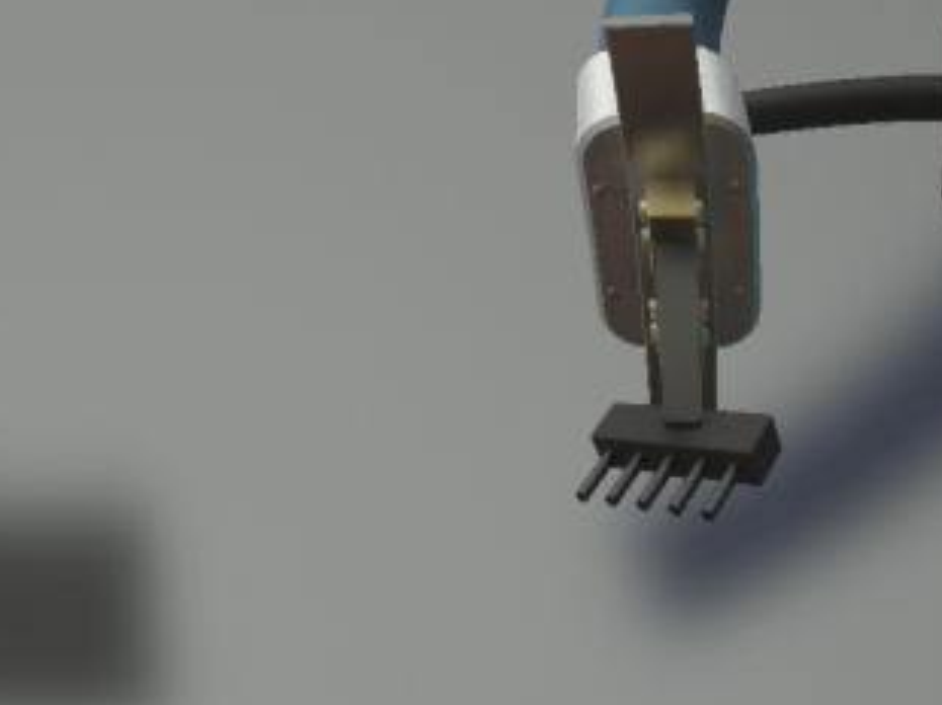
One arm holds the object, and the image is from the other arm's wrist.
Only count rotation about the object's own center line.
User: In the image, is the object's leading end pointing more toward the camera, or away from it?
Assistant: Toward
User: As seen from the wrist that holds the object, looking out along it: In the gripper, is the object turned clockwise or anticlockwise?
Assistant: Clockwise
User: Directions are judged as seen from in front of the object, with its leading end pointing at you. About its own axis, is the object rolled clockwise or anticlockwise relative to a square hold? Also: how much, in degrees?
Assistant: 19 degrees anticlockwise
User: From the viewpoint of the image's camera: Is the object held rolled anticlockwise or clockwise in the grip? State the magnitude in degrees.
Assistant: 19 degrees anticlockwise
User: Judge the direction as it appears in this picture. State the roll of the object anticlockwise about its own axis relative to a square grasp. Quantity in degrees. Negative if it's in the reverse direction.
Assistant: 19
